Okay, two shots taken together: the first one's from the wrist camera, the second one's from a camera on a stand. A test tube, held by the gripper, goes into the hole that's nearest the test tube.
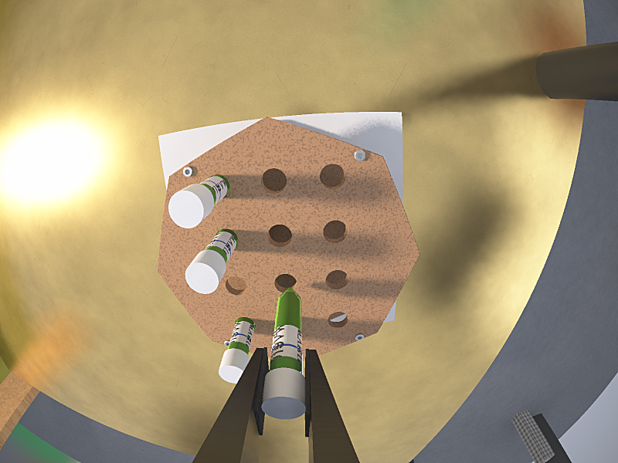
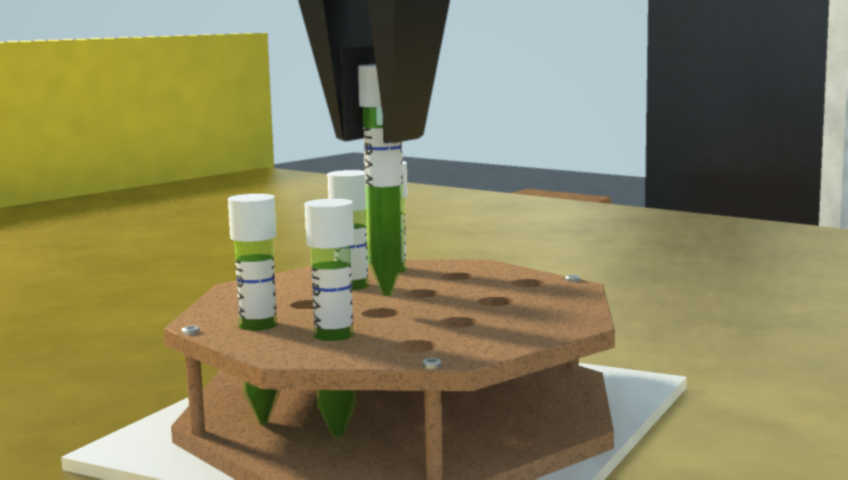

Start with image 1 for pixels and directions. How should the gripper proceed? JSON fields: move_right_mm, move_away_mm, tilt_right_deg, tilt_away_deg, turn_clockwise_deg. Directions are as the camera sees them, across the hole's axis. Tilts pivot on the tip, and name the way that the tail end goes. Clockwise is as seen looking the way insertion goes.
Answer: {"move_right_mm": -3.2, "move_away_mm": 0.1, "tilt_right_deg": 0, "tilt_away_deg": 0, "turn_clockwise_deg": 0}
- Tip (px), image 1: (290,290)
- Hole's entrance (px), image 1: (285,283)
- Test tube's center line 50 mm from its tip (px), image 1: (286,351)
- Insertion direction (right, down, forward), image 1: [-0.02, -0.35, 0.94]
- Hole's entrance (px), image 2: (380,312)
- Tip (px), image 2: (387,295)
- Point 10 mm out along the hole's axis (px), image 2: (379,285)
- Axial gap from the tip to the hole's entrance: 6.9 mm
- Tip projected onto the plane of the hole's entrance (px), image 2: (387,314)
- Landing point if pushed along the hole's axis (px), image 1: (291,283)
